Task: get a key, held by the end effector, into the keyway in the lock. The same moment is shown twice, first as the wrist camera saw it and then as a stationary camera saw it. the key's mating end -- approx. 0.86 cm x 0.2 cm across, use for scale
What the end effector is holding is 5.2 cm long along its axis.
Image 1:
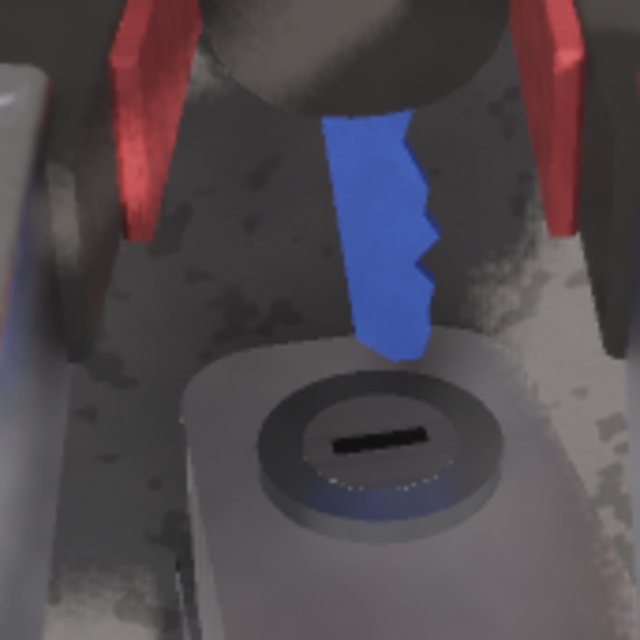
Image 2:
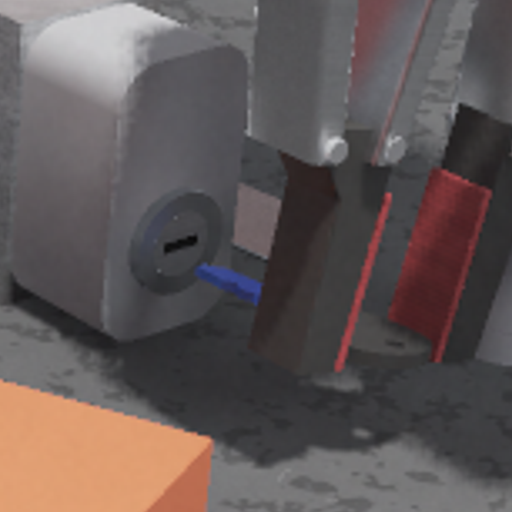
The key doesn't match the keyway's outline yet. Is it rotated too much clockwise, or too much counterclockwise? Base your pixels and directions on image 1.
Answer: It's rotated too much clockwise.

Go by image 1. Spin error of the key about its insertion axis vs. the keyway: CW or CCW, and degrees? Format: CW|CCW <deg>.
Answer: CW 12.2

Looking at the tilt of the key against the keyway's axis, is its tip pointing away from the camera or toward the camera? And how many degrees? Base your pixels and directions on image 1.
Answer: 1.7° away

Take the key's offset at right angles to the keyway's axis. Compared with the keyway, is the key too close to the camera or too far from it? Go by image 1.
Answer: Too far

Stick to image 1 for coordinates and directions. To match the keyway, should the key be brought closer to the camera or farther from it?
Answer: Closer

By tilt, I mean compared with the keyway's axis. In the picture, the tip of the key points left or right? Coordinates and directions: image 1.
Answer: right

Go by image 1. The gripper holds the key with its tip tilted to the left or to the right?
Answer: The tip is tilted to the right.
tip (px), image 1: (407, 352)
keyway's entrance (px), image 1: (380, 441)
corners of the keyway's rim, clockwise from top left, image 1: (330, 440), (424, 426), (430, 442), (335, 456)
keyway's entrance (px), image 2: (180, 244)
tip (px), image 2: (200, 269)
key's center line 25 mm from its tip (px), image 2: (300, 312)
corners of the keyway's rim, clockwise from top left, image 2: (164, 243), (198, 233), (196, 244), (163, 254)
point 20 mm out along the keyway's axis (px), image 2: (250, 279)
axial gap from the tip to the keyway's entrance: 9 mm
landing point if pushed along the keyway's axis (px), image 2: (169, 253)
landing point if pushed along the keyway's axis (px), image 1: (406, 427)
